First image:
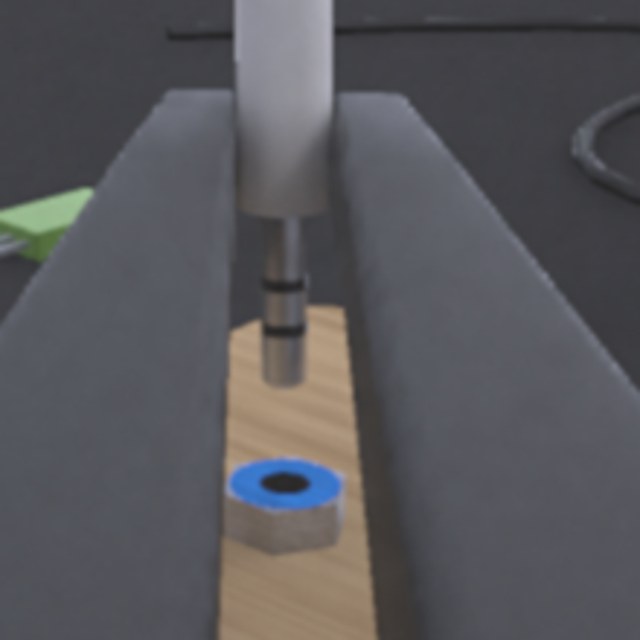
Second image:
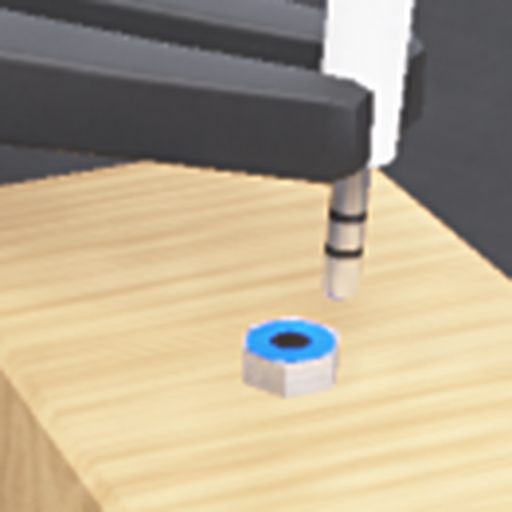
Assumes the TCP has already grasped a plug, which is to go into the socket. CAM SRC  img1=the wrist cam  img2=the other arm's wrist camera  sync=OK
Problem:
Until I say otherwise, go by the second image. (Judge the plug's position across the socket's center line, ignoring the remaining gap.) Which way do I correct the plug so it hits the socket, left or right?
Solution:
left

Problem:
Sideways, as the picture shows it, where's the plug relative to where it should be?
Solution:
Too far right
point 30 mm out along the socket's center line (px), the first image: (295, 92)
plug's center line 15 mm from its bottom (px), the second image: (355, 140)
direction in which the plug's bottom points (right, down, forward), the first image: [0.00, 0.98, 0.21]
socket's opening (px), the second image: (290, 341)
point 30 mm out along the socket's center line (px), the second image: (298, 32)
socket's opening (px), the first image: (285, 483)
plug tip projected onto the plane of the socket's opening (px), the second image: (336, 351)
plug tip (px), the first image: (284, 384)
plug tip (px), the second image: (338, 293)
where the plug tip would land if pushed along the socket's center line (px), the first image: (282, 456)

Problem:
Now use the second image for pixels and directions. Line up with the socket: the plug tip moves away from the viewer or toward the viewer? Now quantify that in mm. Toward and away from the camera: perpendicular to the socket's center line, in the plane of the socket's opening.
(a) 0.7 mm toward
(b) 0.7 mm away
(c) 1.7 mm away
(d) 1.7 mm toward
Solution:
c

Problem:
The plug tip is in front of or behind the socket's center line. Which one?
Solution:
in front

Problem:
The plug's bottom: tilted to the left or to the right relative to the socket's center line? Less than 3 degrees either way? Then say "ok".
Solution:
left

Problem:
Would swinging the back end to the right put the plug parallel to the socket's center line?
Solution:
no
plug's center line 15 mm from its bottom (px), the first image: (284, 192)

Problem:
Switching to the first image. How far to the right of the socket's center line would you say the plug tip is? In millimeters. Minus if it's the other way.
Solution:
-0.3
